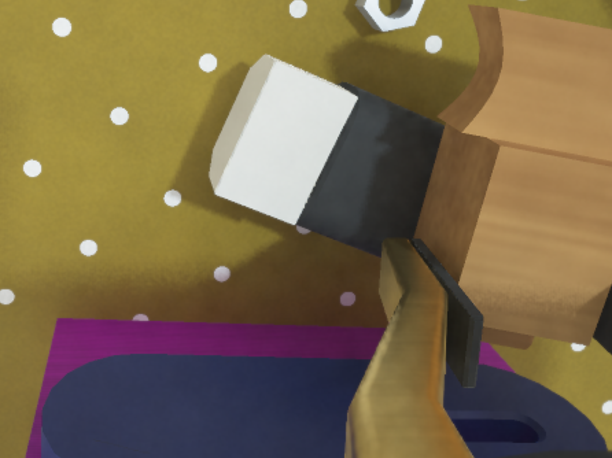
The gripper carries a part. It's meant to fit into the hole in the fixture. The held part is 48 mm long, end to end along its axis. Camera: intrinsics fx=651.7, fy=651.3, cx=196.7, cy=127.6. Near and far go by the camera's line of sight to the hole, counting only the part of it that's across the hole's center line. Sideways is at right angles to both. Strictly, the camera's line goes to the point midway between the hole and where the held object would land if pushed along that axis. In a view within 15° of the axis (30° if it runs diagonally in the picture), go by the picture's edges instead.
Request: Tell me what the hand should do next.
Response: Tilt the part's tail end 4.7° left and 3.1° toward the camera, pivoting on its tip. Turn it 7.1° counterclockwise, as seen from its tail end. Move the part 3 mm right and 7 mm toward the camera. Then slide it straight in.

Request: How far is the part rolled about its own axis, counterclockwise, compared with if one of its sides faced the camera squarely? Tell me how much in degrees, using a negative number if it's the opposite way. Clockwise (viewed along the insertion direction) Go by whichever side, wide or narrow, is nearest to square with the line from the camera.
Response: 28.0

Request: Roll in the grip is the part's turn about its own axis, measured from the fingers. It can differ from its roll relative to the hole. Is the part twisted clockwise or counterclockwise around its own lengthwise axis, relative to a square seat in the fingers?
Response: Clockwise

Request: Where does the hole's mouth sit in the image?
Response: (479, 425)

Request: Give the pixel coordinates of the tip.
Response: (477, 336)

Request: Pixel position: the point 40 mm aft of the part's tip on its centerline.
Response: (557, 83)

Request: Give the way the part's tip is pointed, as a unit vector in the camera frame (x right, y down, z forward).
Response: [-0.18, 0.96, 0.23]

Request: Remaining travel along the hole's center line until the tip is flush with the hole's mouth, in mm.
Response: 10 mm

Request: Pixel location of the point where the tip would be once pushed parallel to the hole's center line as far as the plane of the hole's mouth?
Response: (465, 393)
